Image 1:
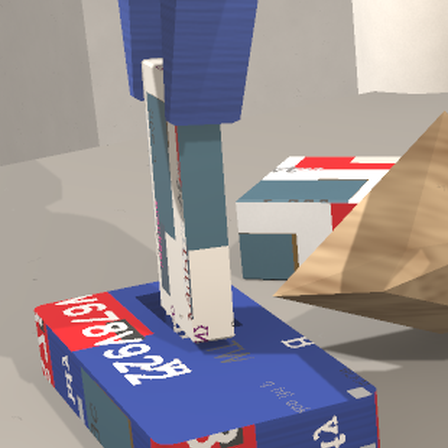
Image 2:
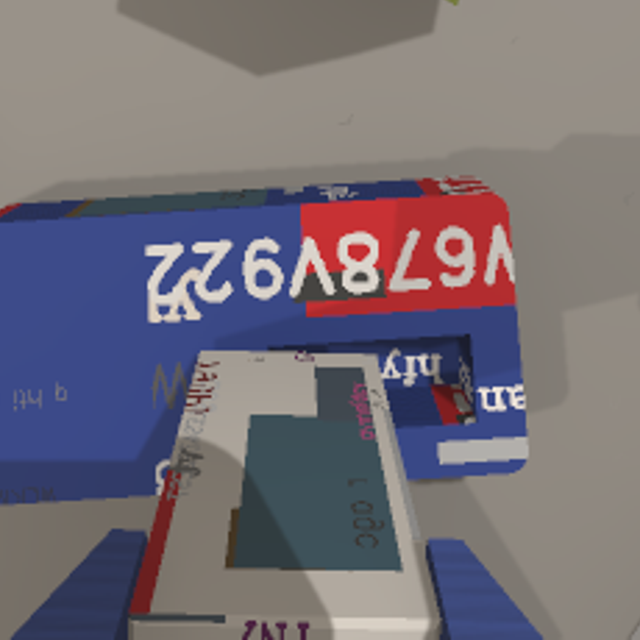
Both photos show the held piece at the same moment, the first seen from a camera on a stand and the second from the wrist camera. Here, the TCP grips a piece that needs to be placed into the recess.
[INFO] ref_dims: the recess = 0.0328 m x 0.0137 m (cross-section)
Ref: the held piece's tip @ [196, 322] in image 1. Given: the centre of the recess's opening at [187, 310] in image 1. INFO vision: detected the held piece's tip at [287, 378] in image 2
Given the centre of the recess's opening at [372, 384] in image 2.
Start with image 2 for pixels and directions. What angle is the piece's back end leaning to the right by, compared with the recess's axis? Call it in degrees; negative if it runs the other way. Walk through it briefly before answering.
Tip at [287, 378]
30 mm back along its center line: [285, 498]
If it were straight, that would be at [280, 489]
The difference has a component of 4.8 px to the right
At about 8.36 px/mm, that's 4.8 / 8.36 = 0.6 mm
Its back end leans asin(0.6 / 30) = 1° that way, so its tip points to the left
Final answer: +1
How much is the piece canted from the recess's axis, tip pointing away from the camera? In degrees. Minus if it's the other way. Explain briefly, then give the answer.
Tip at [287, 378]
30 mm back along its center line: [285, 498]
If it were straight, that would be at [280, 489]
The difference has a component of 9.5 px further from the camera
At about 8.82 px/mm, that's 9.5 / 8.82 = 1.1 mm
Its back end leans asin(1.1 / 30) = 2° that way, so its tip points nearer to the camera
Final answer: -2
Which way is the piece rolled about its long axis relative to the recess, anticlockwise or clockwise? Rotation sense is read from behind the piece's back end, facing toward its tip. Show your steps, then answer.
Across its tip, its midline runs from [203, 376] to [371, 380]
Matched to the recess, that would run from [203, 384] to [371, 372]
So it's rolled about 5° clockwise
Final answer: clockwise
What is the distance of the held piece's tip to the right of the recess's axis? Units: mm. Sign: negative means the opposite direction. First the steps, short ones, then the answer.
Tip at [287, 378], recess at [372, 384]
Gap along the axis ≈ 1.8 mm
Pushed straight in, it lands at [287, 373]
Its miss has a component of 83.3 px to the left
Scale that way ≈ 6.22 px/mm
Offset = 83.3 / 6.22 = 13.4 mm
Final answer: -13.4
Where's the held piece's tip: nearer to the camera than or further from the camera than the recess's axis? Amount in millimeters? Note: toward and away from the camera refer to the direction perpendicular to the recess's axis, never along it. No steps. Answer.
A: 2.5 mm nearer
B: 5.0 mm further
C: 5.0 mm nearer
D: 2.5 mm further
A
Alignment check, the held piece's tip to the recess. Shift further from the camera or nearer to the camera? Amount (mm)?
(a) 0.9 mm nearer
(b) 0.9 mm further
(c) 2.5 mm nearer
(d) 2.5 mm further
d
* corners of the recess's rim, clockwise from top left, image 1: [134, 296], [191, 285], [243, 325], [182, 338]
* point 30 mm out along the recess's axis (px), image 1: [173, 178]
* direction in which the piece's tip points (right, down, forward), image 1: [0.04, 0.95, 0.30]
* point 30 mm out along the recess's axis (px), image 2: [392, 495]
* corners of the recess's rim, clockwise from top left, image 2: [267, 346], [470, 334], [477, 423], [272, 435]
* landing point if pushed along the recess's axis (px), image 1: [197, 330]
